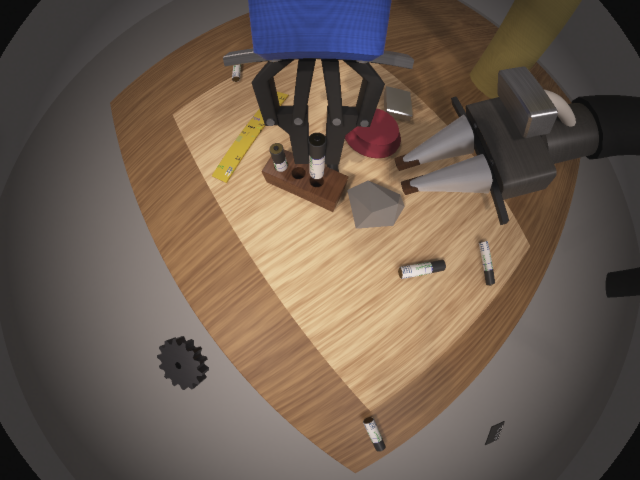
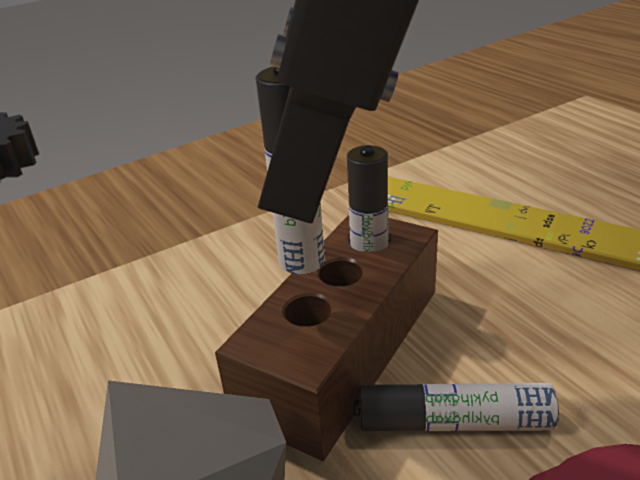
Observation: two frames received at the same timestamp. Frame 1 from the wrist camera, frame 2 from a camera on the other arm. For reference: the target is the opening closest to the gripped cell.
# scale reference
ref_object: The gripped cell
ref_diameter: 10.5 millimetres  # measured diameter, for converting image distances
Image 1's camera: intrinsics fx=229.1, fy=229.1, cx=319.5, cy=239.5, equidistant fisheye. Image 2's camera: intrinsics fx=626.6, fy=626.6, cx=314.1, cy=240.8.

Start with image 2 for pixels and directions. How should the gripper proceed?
It's lined up and straight, so slide it straight in.
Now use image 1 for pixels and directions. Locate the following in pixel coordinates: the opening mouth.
(316, 180)
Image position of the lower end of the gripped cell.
(316, 172)
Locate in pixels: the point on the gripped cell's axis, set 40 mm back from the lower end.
(317, 143)
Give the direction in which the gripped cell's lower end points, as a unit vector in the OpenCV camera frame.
[-0.02, 0.17, 0.98]
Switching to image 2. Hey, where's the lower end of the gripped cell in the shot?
(302, 261)
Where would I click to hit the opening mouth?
(307, 309)
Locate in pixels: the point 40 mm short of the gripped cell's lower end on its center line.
(285, 93)
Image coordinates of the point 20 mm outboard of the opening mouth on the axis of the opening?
(301, 240)
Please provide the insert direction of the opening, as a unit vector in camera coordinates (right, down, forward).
[0.07, 0.82, 0.56]
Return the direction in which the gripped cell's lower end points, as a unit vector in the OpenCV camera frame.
[0.07, 0.82, 0.56]
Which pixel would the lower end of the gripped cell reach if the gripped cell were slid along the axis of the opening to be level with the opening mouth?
(306, 308)
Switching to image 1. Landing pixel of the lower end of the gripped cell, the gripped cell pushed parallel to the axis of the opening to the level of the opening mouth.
(316, 180)
